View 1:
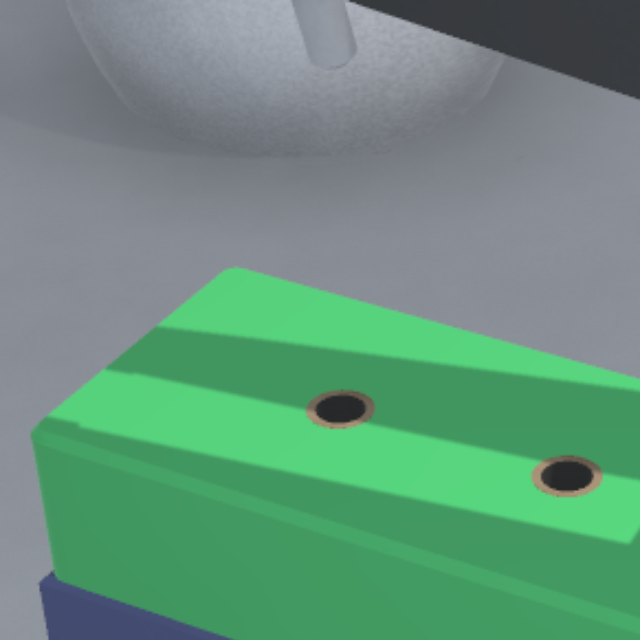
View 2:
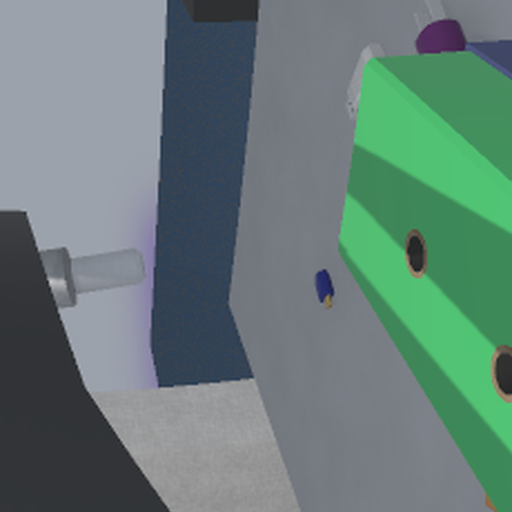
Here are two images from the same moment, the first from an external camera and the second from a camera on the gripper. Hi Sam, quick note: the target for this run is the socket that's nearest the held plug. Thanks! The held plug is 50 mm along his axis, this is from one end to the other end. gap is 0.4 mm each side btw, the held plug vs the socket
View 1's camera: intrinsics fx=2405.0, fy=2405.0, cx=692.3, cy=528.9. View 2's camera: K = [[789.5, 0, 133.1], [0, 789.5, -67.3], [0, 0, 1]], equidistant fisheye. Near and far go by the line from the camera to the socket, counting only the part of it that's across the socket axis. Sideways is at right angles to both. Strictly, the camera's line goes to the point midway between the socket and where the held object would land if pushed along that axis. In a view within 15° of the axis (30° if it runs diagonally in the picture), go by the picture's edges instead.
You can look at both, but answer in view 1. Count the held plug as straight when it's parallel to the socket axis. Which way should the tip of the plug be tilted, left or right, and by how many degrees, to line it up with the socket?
Left, 11 degrees
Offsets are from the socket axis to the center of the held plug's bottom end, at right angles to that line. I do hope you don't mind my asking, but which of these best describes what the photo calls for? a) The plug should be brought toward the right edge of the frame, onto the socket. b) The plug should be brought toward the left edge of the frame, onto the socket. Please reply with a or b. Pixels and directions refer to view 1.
b
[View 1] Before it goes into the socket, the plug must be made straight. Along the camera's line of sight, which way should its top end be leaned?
Away from the camera
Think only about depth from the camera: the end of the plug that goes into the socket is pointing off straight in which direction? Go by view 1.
Away from the camera
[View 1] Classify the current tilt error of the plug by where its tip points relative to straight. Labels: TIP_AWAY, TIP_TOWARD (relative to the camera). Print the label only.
TIP_AWAY
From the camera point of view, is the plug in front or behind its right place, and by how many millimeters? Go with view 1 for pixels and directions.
Behind, 3 mm
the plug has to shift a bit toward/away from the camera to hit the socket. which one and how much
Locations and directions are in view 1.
toward, 3 mm
